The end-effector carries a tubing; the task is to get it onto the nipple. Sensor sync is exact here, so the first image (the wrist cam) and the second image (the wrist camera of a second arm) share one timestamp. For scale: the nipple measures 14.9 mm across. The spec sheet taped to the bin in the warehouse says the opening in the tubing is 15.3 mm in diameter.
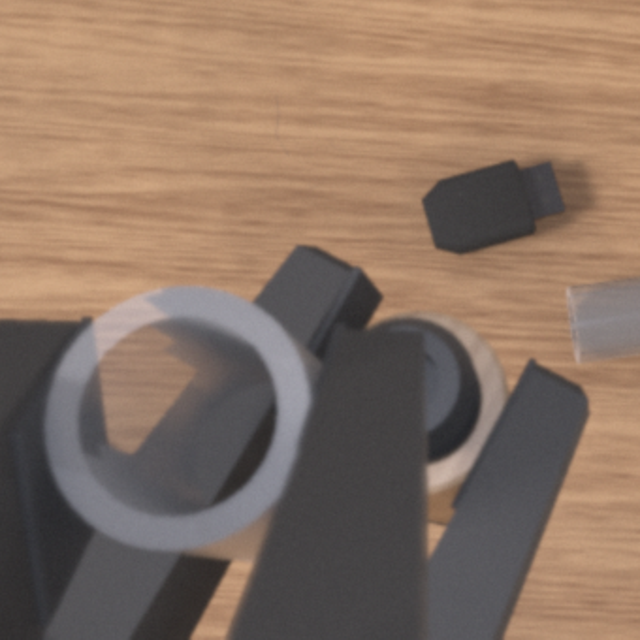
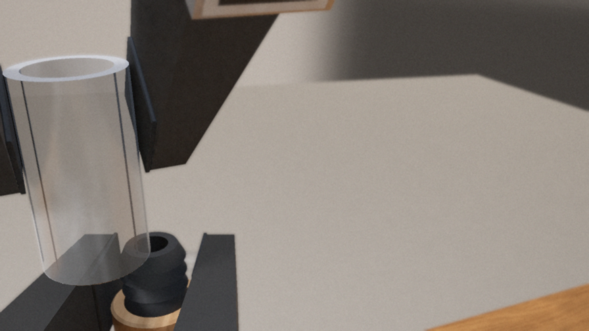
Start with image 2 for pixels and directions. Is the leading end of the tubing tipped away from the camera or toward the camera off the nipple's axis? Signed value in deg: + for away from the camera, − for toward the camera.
0.8
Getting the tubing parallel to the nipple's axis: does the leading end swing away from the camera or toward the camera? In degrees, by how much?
0.8° toward
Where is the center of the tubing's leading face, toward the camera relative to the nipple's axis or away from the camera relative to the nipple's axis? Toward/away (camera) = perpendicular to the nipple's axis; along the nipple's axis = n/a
toward
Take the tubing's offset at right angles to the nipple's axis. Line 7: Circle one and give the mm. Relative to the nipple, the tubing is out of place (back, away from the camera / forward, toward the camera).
Forward, toward the camera, 10.1 mm
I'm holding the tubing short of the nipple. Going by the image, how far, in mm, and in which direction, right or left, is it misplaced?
10.8 mm, left
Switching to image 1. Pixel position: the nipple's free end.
[403, 381]
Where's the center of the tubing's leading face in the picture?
[272, 458]
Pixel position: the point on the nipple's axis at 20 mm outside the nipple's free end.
[380, 349]
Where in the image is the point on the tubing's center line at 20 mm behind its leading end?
[229, 438]
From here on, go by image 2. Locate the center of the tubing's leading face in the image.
[98, 256]
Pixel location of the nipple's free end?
[151, 244]
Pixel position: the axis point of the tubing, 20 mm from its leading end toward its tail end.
[83, 163]
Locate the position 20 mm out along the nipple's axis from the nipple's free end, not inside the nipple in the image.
[142, 160]
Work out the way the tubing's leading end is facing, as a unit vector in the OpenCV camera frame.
[0.00, 0.92, 0.39]
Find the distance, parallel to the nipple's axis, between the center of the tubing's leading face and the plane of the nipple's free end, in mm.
4.8 mm
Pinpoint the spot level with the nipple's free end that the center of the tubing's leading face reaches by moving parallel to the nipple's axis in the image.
[101, 277]
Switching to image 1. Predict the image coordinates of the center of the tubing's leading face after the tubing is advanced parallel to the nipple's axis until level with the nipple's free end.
[281, 463]
